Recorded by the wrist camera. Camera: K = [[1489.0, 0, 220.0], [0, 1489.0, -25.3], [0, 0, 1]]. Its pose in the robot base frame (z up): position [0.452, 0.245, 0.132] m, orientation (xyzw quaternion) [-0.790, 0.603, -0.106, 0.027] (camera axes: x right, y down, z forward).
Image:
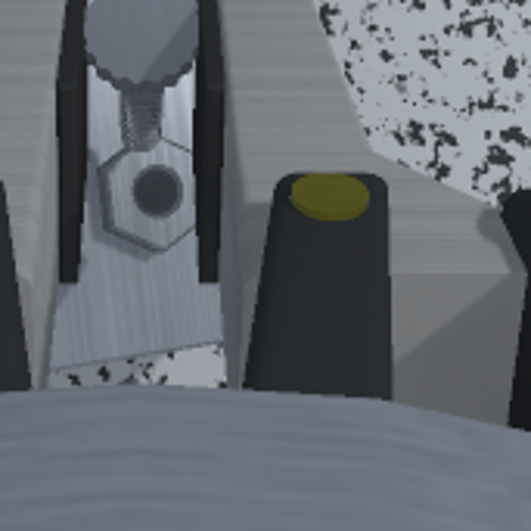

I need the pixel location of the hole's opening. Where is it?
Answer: [158, 191]
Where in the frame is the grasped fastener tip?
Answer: [140, 134]
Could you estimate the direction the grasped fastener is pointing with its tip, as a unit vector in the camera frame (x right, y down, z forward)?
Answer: [-0.05, 0.40, 0.92]
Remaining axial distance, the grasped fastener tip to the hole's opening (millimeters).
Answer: 4 mm
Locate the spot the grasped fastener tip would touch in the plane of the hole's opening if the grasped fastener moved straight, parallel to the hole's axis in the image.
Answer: [128, 137]
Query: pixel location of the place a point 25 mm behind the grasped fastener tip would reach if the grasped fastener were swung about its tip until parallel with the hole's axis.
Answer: [231, 106]
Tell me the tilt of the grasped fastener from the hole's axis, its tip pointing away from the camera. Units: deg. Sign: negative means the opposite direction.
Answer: 14
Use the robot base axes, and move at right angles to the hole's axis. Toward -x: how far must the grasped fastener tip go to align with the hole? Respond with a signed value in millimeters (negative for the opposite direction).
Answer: 4
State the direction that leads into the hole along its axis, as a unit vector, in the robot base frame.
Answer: [-0.08, 0.20, -0.98]
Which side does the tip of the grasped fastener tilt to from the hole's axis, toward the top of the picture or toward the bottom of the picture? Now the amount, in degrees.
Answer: Down, 16°
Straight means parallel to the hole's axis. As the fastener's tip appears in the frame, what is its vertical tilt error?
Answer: Tip tilted down
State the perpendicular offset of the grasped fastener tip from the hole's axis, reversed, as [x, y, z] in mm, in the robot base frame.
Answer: [-4.3, -4.3, -0.5]
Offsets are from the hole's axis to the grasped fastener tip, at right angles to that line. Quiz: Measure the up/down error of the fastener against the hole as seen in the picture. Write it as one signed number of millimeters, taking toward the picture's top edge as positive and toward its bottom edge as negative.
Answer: +6 mm
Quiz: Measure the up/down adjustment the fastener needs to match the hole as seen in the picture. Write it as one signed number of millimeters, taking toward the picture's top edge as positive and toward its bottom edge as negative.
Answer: -6 mm
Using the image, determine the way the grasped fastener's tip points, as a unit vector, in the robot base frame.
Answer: [-0.21, -0.14, -0.97]
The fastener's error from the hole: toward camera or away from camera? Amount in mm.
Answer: Toward camera, 2 mm.
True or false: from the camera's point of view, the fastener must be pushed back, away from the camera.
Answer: True
